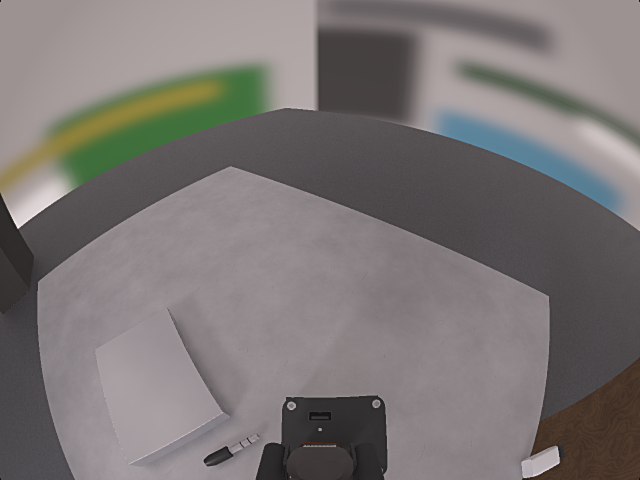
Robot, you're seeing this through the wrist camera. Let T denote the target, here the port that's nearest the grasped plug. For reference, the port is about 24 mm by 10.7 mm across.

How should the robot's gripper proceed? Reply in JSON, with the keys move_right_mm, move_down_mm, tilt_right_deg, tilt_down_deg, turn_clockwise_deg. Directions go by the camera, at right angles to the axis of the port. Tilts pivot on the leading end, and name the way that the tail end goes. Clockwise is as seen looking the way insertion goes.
{"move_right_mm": 0.0, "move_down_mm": -0.3, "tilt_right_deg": 0, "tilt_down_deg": 0, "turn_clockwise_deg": 0}
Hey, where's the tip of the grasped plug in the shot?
(319, 453)
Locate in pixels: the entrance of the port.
(320, 451)
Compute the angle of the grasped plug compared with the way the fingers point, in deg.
39
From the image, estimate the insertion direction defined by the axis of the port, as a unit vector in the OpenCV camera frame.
[0.00, 0.62, 0.78]
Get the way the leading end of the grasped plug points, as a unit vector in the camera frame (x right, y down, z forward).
[0.00, 0.62, 0.78]
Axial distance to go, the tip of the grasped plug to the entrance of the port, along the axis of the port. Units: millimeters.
Can't tell exactly from nearly end-on: about 0 to 16 mm. A look from the side would settle it.
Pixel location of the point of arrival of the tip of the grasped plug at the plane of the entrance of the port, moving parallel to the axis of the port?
(320, 451)
